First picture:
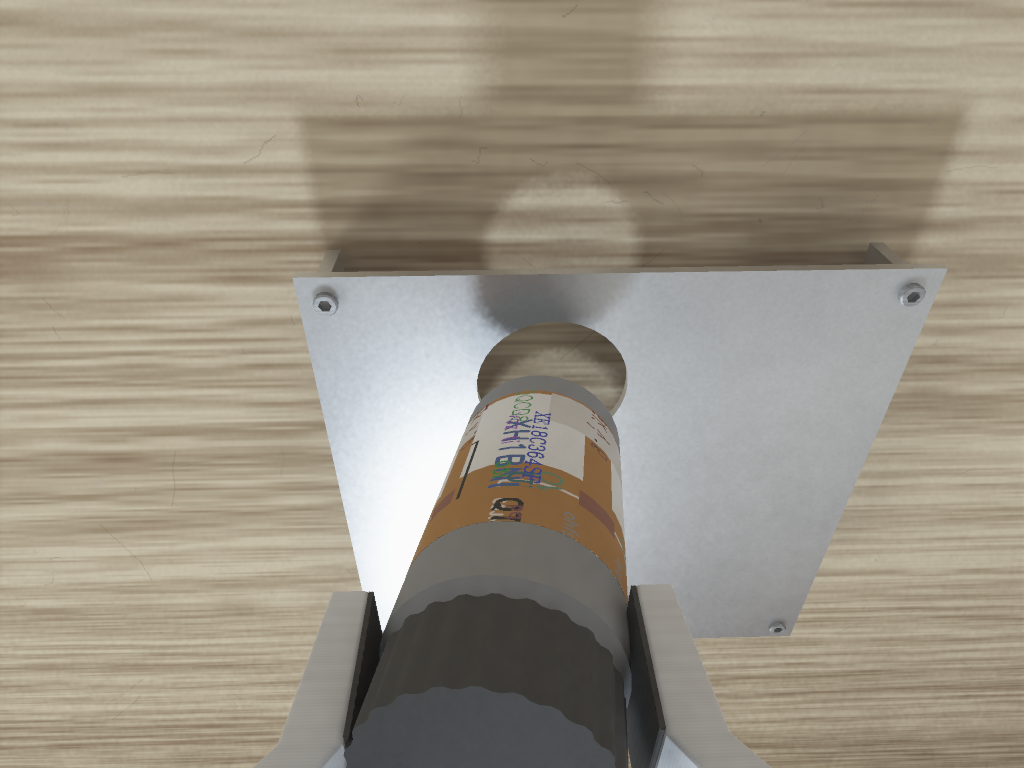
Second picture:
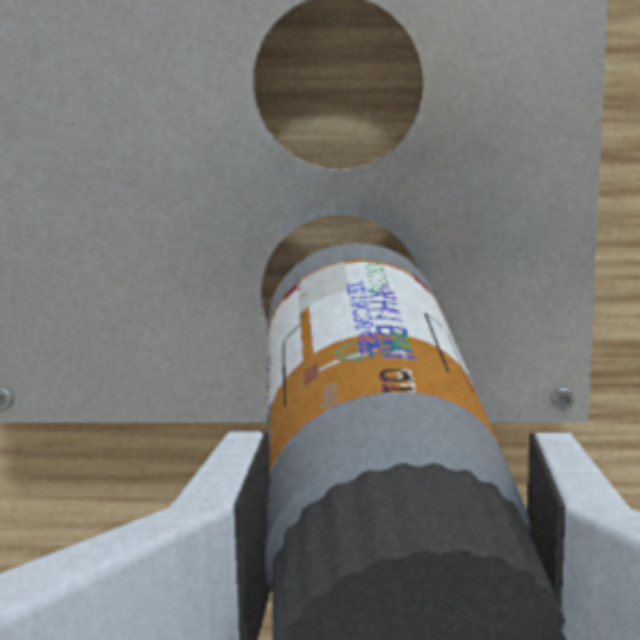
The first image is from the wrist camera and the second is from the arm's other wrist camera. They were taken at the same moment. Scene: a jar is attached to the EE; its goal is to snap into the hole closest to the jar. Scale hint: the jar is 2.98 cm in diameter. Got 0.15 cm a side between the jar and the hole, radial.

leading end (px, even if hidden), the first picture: [542, 441]
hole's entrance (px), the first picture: [552, 386]
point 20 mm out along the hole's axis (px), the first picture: [560, 448]
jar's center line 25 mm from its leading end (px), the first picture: [529, 515]
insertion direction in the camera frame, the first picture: [-0.03, -0.59, 0.80]
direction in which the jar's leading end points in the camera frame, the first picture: [0.12, -0.40, 0.91]
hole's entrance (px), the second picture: [341, 295]
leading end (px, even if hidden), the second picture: [352, 316]
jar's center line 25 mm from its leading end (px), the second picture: [367, 393]
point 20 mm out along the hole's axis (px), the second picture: [333, 322]
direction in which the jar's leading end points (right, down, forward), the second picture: [-0.13, -0.39, 0.91]
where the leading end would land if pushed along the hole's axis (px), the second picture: [357, 293]
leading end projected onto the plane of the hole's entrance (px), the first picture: [537, 388]
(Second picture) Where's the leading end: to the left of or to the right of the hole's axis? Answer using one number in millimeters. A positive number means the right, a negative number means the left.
3.2
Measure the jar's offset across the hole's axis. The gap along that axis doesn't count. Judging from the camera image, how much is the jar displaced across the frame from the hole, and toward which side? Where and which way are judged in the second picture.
3.2 mm toward the right
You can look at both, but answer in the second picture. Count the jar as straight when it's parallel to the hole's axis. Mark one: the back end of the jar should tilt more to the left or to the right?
left
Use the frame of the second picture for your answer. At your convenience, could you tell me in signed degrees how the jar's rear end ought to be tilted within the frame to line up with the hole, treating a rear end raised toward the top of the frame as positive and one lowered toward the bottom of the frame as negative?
+12°
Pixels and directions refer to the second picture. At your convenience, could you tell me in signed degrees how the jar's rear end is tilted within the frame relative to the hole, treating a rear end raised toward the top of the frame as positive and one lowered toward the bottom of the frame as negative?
-12°
